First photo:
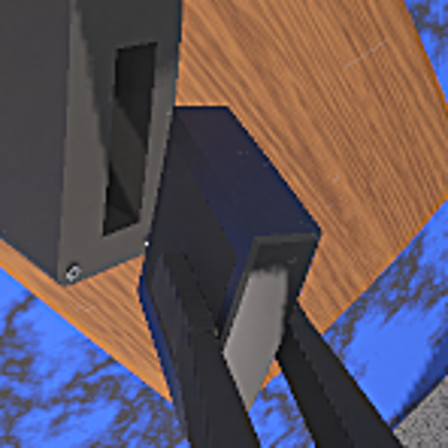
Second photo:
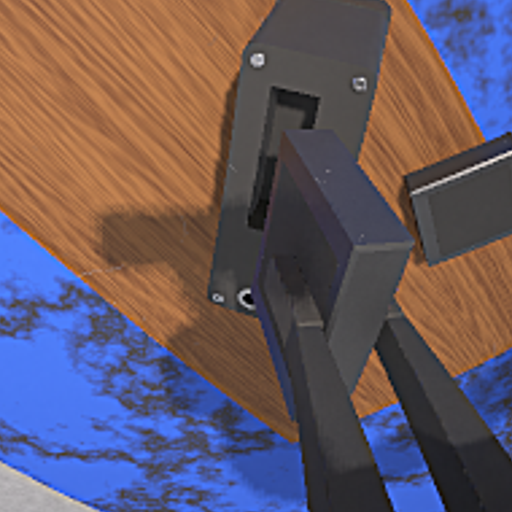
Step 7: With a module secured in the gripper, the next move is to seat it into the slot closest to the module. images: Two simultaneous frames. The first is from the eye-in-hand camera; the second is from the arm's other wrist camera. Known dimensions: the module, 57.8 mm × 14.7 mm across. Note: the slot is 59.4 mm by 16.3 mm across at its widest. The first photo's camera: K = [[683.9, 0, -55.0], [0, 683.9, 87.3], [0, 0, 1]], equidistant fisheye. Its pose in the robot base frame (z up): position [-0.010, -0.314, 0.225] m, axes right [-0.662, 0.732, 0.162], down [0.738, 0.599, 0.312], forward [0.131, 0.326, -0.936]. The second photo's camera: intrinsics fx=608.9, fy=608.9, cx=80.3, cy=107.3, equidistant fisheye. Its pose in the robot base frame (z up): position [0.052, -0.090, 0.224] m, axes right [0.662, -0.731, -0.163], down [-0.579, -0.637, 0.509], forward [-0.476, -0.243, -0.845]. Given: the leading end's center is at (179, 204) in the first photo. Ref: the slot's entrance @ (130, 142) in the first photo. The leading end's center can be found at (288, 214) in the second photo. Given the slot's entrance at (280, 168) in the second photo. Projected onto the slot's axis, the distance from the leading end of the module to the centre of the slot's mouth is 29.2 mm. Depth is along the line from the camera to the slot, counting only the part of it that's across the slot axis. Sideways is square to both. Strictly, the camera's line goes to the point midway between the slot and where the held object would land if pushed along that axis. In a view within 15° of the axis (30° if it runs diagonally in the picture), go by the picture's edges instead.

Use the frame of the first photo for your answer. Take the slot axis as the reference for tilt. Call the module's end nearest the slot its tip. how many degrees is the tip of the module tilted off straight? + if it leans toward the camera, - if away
-22.4°

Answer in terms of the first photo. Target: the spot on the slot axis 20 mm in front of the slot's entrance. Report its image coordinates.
(179, 166)

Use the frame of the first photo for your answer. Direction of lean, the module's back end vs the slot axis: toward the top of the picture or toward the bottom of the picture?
down

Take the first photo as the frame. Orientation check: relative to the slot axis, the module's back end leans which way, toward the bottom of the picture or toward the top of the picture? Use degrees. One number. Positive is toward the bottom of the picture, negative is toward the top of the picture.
20.5

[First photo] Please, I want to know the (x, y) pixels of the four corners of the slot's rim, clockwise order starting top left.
(116, 49), (157, 41), (139, 222), (101, 237)

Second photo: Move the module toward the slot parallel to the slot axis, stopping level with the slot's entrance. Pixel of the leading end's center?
(308, 162)

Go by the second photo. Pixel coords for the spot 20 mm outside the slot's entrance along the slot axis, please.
(265, 202)

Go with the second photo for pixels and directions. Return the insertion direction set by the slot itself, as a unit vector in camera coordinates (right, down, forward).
[0.49, -0.46, 0.74]

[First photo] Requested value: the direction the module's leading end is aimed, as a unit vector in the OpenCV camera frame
[0.00, -0.42, 0.91]

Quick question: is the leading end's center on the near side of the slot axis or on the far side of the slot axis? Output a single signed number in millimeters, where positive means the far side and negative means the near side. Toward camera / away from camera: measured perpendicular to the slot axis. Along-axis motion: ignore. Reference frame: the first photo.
-4.8

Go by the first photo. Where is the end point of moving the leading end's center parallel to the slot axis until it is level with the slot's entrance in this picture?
(106, 165)

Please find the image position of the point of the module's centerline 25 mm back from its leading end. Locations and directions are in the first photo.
(209, 263)

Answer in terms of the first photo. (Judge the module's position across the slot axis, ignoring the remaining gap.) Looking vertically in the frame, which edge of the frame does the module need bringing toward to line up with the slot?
The top edge

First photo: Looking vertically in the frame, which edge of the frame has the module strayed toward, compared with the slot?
The bottom edge

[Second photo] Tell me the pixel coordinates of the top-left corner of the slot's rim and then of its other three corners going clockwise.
(270, 85), (320, 97), (287, 239), (246, 226)
